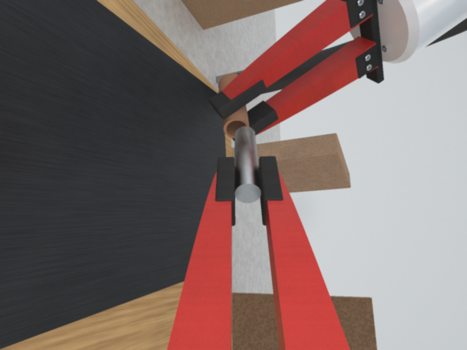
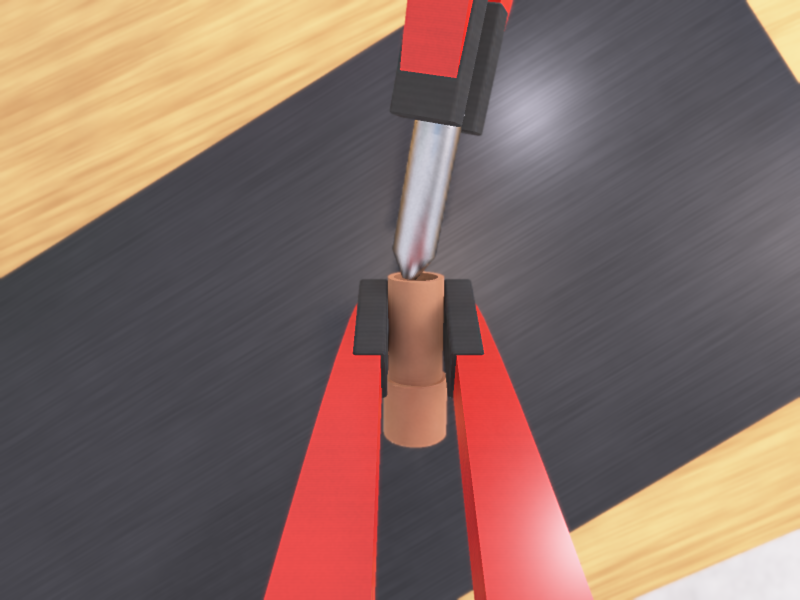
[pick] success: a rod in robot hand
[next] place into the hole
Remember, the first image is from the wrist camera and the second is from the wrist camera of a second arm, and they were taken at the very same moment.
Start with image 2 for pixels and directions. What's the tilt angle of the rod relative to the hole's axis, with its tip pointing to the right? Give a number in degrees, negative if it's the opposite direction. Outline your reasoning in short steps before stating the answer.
Tip at (408, 278)
30 mm back along its center line: (429, 170)
If it were straight, that would be at (409, 169)
The difference has a component of 20.0 px to the right
At about 3.71 px/mm, that's 20.0 / 3.71 = 5.4 mm
Its back end leans asin(5.4 / 30) = 10° that way, so its tip points to the left
=> -10
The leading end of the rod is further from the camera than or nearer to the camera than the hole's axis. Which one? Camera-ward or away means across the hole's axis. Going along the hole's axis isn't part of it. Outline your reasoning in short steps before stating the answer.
Image 2: tip at (408, 278), hole at (416, 276)
Image 1: tip at (244, 129), hole at (236, 128)
Let g be the gap along the axis, d the offset away from image 2's camera, and s the offset to the right in image 2
s ≈ -2.0 mm
In image 2 it looks -0.5 mm out along the axis: 0.98 g + 0.2 d = -0.5
In image 1 it looks 5.1 mm across the axis (right is positive): -0.96 d - 0.28 s = 5.1
Solving: g = 0.5 mm, d = -4.7 mm
=> nearer
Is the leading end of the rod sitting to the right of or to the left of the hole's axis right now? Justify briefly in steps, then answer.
Tip at (408, 278), hole at (416, 276)
Gap along the axis ≈ 0.5 mm
Pushed straight in, it lands at (408, 279)
Its miss has a component of 7.1 px to the left
Scale that way ≈ 3.5 px/mm
Offset = 7.1 / 3.5 = 2.0 mm
=> left
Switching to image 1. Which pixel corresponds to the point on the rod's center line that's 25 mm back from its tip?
(245, 151)
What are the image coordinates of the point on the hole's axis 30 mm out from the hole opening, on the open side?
(240, 162)
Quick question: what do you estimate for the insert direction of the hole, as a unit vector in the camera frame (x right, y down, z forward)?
[-0.07, -0.74, 0.67]
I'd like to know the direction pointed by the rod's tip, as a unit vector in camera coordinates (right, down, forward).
[0.00, -0.61, 0.79]
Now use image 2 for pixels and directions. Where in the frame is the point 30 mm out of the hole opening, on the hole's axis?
(416, 170)
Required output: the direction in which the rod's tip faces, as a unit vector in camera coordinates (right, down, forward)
[-0.18, 0.96, 0.23]
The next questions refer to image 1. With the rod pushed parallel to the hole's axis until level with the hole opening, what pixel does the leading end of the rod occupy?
(244, 128)
